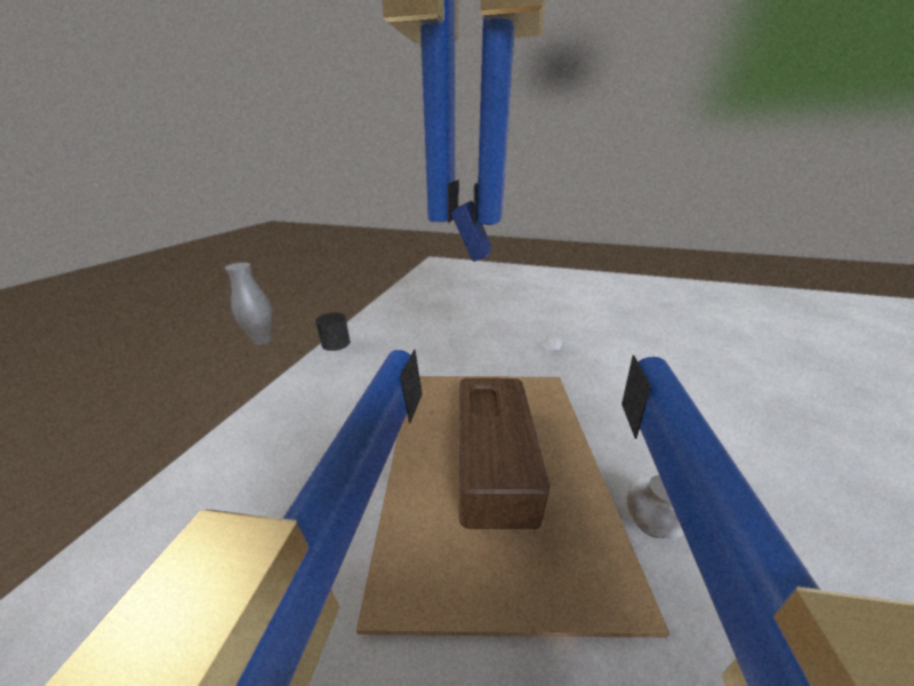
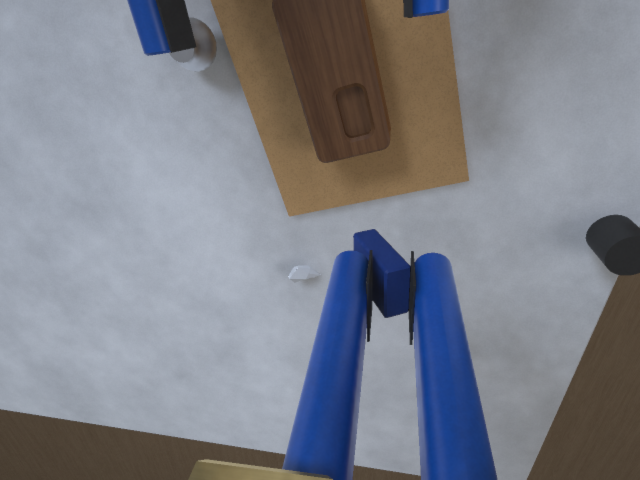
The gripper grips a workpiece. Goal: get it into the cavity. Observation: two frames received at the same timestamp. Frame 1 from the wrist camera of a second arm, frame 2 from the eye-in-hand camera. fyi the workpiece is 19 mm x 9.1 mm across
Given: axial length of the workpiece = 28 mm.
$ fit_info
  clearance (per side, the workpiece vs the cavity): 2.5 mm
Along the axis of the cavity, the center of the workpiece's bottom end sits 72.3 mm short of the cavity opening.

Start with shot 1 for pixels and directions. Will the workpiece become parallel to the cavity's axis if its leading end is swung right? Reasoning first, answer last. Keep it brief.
Leading end at [483, 254]
20 mm back along its center line: [467, 220]
If it were straight, that would be at [484, 216]
The difference has a component of 16.9 px left
At about 1.91 px/mm, that's 16.9 / 1.91 = 8.8 mm
Its rear end leans asin(8.8 / 20) = 26° that way, so its leading end points right
Answer: No
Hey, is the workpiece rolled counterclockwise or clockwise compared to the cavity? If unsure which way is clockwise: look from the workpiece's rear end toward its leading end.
Clockwise
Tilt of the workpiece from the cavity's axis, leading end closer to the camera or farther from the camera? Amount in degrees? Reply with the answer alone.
3° closer
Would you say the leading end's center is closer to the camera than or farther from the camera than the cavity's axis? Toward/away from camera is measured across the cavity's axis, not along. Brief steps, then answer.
Shot 1: leading end at [483, 254], cavity at [485, 399]
Shot 2: leading end at [364, 252], cavity at [353, 113]
Let g be the gap along the axis, d the offset away from shot 1's camera, and s the offset to the right in shot 1
s ≈ -5.2 mm
In shot 1 it looks 78.6 mm out along the axis: 0.76 g + 0.65 d + 0.01 s = 78.6
In shot 2 it looks 43.8 mm out along the axis: 0.23 g + 0.82 d + 0.52 s = 43.8
Solving: g = 72.3 mm, d = 36.4 mm
Answer: Farther
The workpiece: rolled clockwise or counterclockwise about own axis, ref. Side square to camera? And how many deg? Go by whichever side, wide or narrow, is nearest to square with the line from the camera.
15° clockwise
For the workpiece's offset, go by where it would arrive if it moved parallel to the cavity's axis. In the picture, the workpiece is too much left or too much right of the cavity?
Too much left
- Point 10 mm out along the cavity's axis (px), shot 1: [485, 385]
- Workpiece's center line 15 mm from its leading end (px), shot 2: [381, 272]
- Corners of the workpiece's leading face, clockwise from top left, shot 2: [354, 233], [373, 229], [374, 269], [355, 273]
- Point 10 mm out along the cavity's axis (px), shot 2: [351, 118]
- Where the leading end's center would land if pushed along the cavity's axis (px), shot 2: [374, 181]
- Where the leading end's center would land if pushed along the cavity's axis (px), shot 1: [478, 363]
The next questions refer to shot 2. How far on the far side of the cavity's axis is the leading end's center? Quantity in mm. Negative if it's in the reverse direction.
31.9
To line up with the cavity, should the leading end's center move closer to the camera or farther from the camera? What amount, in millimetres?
31.9 mm closer
